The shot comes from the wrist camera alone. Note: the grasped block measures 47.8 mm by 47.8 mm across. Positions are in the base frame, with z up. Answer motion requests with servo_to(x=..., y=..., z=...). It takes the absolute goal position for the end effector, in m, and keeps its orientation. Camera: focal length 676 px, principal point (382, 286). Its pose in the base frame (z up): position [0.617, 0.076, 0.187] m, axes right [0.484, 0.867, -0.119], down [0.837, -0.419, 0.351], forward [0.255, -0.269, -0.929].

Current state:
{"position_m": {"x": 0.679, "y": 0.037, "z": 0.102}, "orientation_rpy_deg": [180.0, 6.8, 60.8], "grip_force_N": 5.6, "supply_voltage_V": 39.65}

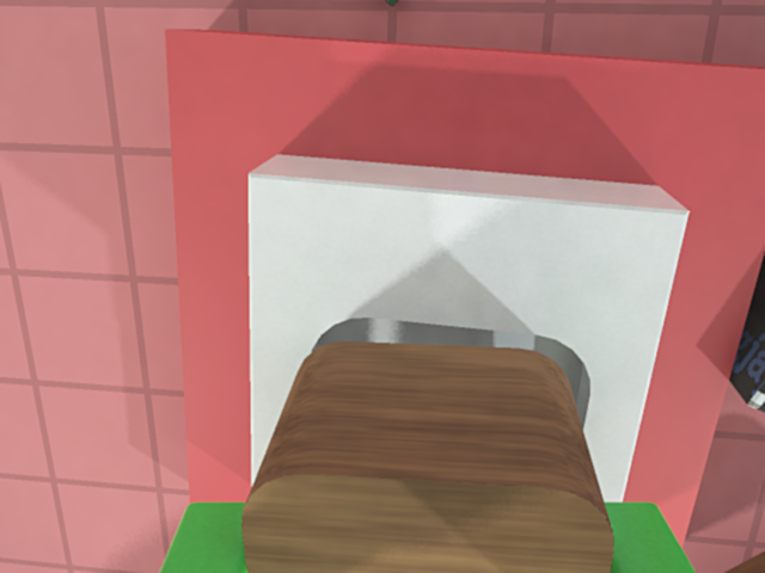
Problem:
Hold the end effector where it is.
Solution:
servo_to(x=0.679, y=0.037, z=0.102)
